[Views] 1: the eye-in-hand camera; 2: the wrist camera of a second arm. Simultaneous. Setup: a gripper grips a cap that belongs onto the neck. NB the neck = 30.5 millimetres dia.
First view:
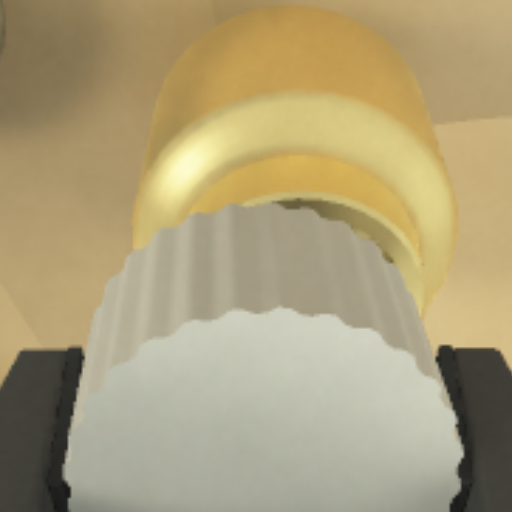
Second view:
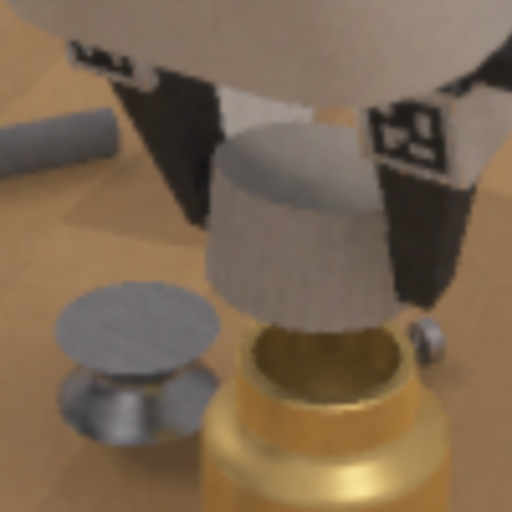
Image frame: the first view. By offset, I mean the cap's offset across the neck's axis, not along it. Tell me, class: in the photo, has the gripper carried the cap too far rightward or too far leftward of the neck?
It has carried it too far leftward.

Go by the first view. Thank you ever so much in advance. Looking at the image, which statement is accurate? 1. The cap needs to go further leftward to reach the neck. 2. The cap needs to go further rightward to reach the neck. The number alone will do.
2

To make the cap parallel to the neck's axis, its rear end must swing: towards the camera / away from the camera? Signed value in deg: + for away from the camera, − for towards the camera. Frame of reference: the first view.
5

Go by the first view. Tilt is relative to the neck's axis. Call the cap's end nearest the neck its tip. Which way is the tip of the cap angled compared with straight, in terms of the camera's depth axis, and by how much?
Away from the camera, 5°

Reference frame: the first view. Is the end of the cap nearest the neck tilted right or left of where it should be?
left

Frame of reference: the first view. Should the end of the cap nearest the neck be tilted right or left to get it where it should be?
right

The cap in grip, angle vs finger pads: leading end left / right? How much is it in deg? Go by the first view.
Left, 2°

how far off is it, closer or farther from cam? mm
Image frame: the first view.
closer, 2 mm
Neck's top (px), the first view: (299, 306)
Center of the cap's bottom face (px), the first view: (256, 352)
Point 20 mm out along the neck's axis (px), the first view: (305, 421)
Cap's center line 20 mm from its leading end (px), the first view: (265, 474)
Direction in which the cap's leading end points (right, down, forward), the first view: [-0.06, -0.43, 0.90]
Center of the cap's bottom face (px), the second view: (309, 277)
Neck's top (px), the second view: (326, 352)
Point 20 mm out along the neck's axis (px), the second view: (327, 248)
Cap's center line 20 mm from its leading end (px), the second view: (320, 168)
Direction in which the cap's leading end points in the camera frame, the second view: [-0.07, 0.95, 0.31]
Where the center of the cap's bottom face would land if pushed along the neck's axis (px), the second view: (309, 336)
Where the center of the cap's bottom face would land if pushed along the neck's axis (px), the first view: (257, 290)

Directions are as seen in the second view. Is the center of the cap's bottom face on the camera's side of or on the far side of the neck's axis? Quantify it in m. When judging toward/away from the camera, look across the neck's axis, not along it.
Far side, 0.005 m

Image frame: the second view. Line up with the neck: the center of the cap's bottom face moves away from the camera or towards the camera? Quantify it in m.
Towards, 0.005 m
